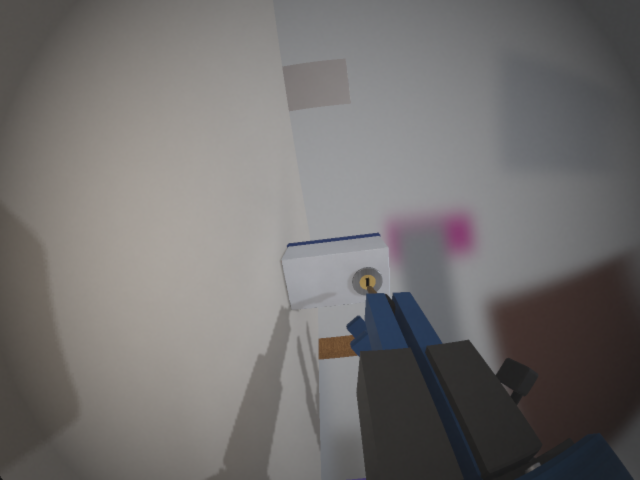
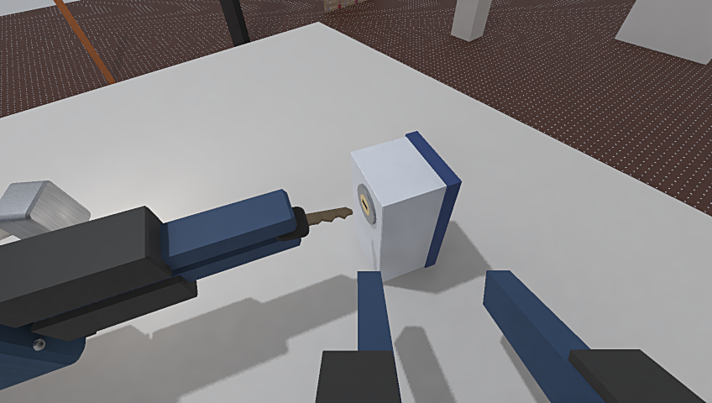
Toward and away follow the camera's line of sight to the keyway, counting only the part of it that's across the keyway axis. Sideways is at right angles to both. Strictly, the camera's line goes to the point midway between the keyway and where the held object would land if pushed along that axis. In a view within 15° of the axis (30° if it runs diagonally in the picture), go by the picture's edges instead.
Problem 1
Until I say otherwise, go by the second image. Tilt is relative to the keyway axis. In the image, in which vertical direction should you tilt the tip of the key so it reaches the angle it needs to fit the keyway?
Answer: Up
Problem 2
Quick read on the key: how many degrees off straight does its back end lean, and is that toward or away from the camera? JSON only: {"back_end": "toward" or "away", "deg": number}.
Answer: {"back_end": "toward", "deg": 9}
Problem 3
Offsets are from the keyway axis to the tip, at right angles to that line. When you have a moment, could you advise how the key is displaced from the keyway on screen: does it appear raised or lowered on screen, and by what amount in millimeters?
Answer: Lowered, 1.8 mm
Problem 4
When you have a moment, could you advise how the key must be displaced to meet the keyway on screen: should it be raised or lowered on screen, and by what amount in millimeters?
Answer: Raised, 1.8 mm
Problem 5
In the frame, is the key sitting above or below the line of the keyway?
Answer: Below
